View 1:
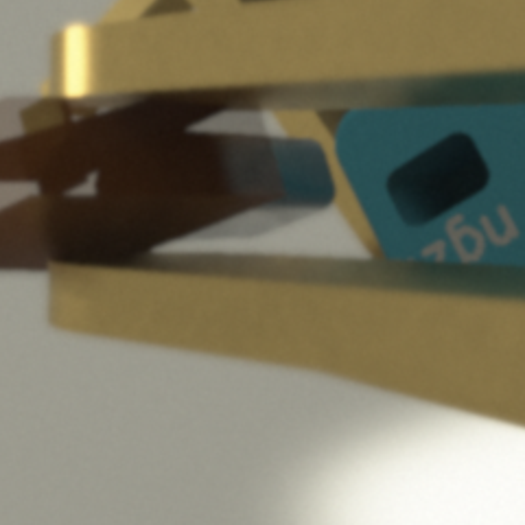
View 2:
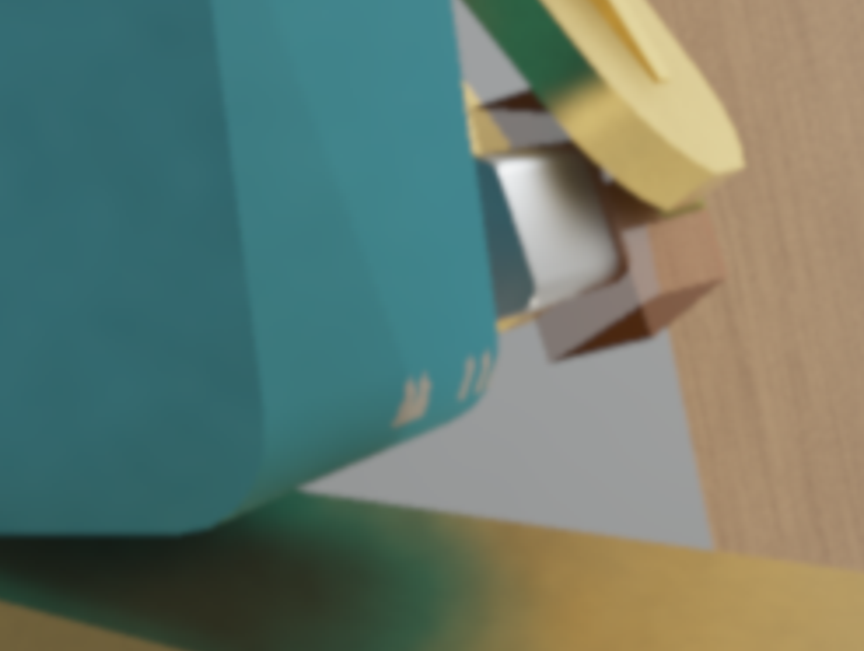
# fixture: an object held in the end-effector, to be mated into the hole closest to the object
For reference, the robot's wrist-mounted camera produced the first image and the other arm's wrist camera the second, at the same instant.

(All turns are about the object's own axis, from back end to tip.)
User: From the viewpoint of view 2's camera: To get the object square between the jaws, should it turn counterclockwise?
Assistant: Yes
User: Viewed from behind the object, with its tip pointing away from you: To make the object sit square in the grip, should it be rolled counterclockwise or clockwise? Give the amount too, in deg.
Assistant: Clockwise, 20°
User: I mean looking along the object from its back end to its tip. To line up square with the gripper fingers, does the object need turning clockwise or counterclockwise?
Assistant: Clockwise
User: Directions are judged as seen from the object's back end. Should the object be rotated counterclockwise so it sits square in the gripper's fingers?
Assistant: No
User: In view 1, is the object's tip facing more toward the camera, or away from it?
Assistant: Away
